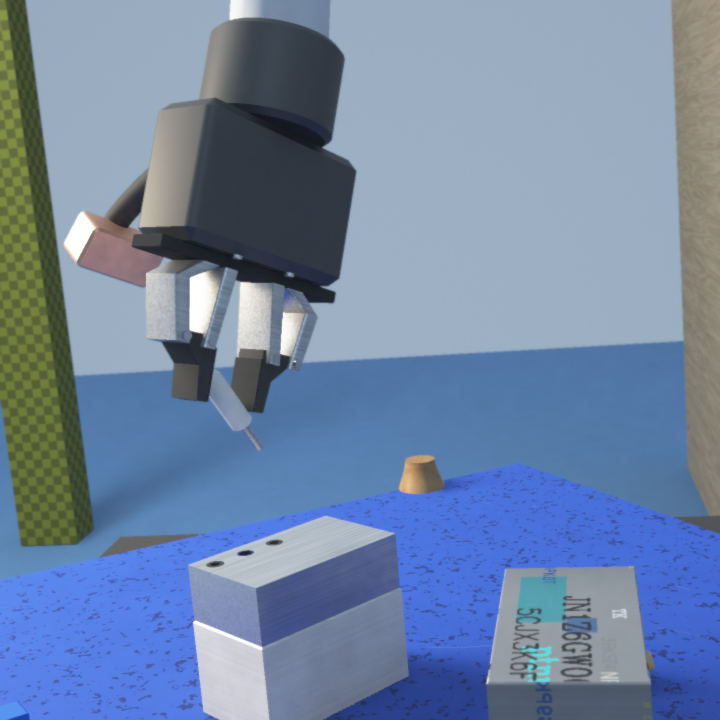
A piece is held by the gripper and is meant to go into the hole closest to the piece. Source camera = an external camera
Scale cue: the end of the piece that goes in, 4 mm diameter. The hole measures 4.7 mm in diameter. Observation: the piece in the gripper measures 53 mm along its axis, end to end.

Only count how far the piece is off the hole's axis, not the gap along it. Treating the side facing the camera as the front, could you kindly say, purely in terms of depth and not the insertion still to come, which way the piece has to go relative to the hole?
Toward the front
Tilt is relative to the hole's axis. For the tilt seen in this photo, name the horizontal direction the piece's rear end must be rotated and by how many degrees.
Right, 24°
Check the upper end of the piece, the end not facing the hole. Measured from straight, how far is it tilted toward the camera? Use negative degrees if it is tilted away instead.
25°
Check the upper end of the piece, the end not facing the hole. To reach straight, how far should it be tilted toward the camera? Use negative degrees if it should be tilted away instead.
-25°
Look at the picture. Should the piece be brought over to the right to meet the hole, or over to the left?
right
